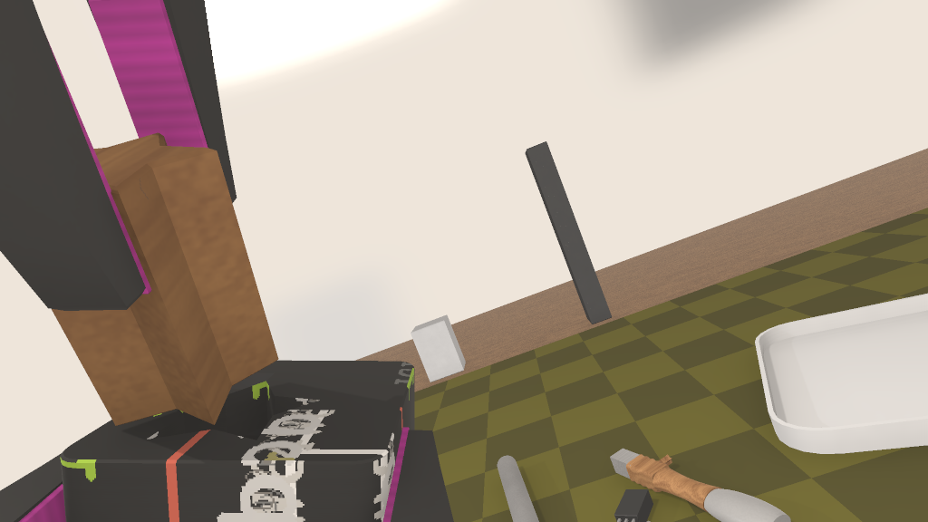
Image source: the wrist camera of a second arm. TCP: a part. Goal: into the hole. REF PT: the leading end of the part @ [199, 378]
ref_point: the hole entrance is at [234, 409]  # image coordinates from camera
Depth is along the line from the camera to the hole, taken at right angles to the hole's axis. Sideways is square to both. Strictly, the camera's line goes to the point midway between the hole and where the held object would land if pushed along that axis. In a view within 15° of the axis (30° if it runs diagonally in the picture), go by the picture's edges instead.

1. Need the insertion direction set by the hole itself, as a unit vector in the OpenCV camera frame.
[0.00, 0.99, 0.12]
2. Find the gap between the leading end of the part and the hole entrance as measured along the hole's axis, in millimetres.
5.1 mm
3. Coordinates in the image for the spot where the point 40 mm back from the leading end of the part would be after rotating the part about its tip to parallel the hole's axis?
[186, 152]
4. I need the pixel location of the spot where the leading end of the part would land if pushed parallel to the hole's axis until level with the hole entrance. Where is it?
[200, 406]
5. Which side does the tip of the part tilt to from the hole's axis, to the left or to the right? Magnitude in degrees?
right, 13°
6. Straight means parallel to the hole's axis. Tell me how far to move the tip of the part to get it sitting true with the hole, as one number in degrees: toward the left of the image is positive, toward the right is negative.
13°
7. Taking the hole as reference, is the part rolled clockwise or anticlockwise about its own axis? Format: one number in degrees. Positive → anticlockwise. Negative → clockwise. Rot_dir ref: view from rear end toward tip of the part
-2
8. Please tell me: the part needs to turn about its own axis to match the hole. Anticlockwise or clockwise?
anticlockwise
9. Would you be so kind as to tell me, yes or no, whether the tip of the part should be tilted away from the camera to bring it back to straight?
No
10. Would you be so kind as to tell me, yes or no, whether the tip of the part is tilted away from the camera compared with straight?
Yes
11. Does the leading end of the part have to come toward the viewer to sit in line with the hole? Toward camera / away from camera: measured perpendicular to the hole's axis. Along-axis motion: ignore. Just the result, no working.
yes
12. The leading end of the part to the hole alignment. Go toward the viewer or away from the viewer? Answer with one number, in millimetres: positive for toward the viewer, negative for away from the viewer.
4.1
